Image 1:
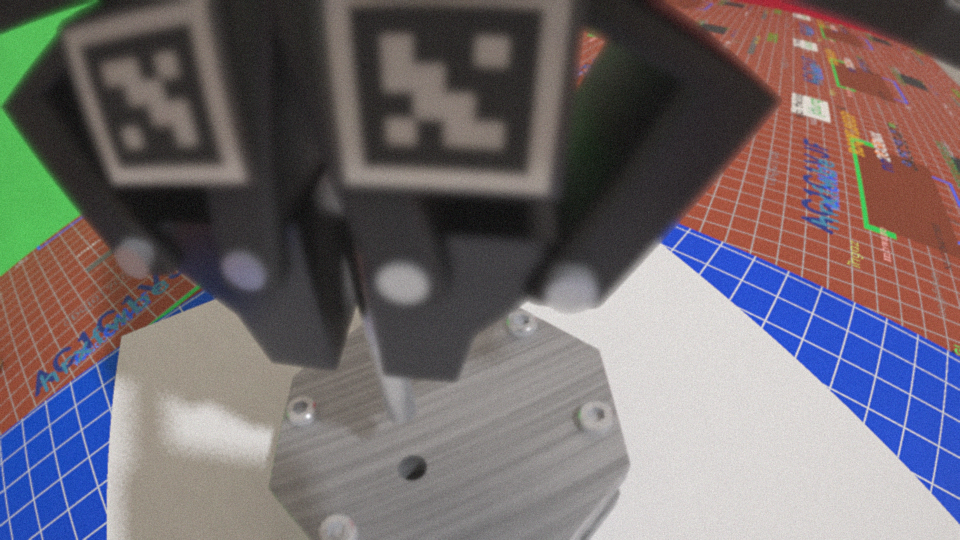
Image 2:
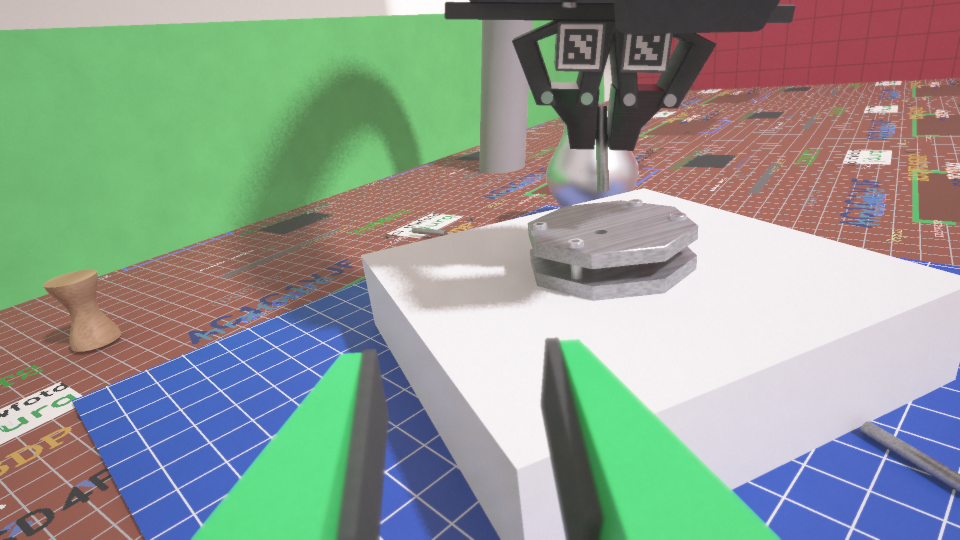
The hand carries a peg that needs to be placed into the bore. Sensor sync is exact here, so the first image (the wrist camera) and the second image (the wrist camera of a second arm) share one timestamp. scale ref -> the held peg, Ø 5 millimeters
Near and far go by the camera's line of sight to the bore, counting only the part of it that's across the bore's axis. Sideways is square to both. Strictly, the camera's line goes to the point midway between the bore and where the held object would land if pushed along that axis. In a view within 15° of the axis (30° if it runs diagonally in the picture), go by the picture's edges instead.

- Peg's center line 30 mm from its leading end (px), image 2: (601, 117)
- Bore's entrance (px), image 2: (600, 232)
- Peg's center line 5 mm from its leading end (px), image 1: (396, 390)
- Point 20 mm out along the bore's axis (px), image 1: (388, 409)
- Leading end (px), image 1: (402, 411)
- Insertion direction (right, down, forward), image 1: [0.08, 0.77, 0.64]
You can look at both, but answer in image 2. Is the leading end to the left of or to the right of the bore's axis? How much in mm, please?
Right, 1.6 mm
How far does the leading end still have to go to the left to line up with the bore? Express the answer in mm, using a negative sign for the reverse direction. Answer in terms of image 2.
1.6
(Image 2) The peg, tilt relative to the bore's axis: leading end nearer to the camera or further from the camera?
Nearer
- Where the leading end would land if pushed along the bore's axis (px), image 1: (421, 463)
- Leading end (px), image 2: (603, 190)
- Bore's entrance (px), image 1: (412, 467)
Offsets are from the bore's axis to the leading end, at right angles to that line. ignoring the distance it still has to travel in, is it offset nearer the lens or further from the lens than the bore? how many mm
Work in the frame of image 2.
further from the lens, 1.1 mm
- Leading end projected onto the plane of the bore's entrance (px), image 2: (604, 231)
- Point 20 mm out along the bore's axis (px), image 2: (599, 186)
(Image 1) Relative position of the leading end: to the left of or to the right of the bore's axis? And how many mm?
Right, 1.9 mm
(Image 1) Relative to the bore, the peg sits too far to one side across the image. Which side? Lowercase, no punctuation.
right
